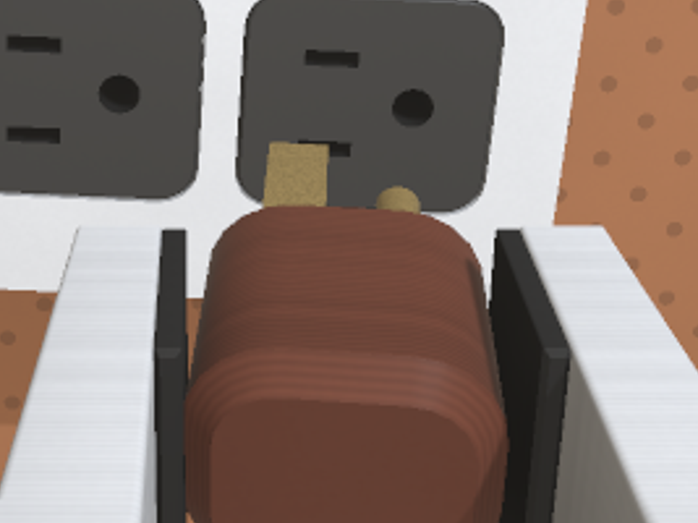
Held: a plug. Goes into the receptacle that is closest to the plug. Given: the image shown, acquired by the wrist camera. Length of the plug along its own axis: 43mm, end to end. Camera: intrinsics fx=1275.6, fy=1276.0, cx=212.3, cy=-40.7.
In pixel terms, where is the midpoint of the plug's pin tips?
[344, 200]

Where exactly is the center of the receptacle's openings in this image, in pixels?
[367, 106]

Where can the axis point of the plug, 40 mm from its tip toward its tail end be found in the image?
[341, 464]

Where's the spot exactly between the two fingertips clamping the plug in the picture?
[336, 340]

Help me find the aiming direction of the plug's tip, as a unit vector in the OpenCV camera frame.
[0.10, -0.37, 0.93]

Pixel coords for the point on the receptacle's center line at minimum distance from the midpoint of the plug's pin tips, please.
[393, 200]

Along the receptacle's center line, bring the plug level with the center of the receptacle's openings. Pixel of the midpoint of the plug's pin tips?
[325, 106]

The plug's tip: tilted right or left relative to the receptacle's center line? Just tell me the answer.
Right

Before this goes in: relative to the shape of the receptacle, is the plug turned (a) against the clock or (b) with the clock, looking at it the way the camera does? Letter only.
a

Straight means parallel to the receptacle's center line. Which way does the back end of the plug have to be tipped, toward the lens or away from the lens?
Toward the lens

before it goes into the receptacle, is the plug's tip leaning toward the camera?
yes
